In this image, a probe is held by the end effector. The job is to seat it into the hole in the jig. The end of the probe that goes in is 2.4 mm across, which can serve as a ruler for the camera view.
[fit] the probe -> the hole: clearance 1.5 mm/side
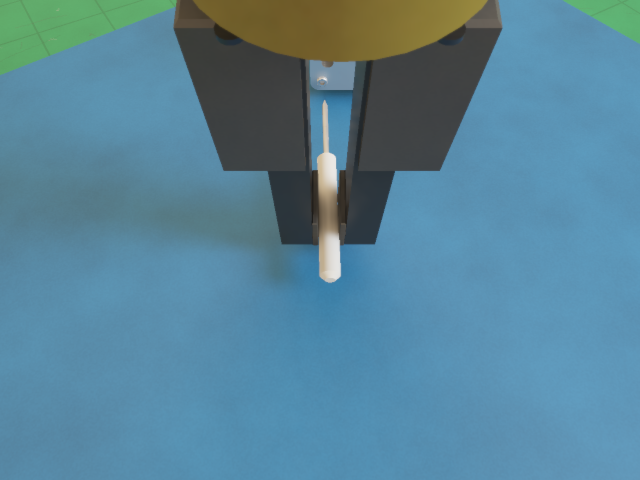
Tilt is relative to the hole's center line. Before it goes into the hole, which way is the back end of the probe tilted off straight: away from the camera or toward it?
The back end is tilted 4° away from the camera.

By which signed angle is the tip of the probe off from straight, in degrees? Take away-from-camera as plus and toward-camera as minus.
-4°

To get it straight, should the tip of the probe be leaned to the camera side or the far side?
Lean it 4° to the far side.

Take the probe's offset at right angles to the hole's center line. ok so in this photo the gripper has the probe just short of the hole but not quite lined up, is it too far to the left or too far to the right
too far to the left

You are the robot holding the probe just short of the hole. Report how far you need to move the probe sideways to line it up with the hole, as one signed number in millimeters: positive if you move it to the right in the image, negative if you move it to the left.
+1.4 mm

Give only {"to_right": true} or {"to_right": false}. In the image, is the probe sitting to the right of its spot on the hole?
{"to_right": false}
